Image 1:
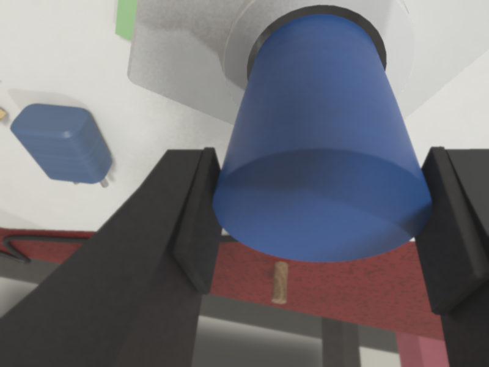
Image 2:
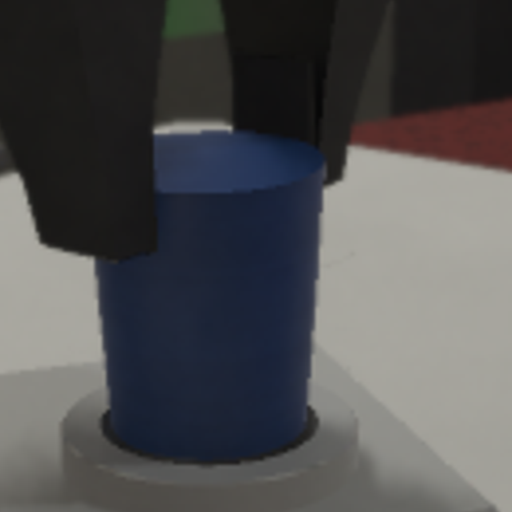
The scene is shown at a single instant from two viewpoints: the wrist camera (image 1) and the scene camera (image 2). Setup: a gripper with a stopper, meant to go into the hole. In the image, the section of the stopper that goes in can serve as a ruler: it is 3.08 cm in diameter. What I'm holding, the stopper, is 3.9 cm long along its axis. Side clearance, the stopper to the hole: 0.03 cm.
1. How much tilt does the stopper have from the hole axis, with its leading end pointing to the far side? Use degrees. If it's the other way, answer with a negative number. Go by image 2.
0

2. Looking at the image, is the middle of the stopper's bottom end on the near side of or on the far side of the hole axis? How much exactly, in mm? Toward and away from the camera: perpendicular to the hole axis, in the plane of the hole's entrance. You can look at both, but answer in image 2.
0.0 mm

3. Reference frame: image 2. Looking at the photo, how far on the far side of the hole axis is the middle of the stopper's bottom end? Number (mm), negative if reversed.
0.0

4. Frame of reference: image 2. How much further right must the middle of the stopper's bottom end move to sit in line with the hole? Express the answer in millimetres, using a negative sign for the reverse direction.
0.1
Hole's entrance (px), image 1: (313, 76)
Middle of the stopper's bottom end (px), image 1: (313, 76)
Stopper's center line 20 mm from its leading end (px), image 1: (313, 137)
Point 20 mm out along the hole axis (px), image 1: (314, 136)
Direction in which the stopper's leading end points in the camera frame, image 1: [0.13, -0.79, 0.60]
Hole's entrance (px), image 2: (209, 420)
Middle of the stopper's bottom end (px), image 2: (208, 419)
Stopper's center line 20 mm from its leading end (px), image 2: (206, 288)
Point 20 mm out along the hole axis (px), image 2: (207, 289)
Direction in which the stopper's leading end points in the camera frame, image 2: [0.03, 0.93, 0.36]
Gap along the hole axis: 0.2 mm
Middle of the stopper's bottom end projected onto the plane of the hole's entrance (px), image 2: (208, 420)
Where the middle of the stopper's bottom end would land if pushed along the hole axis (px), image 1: (313, 76)
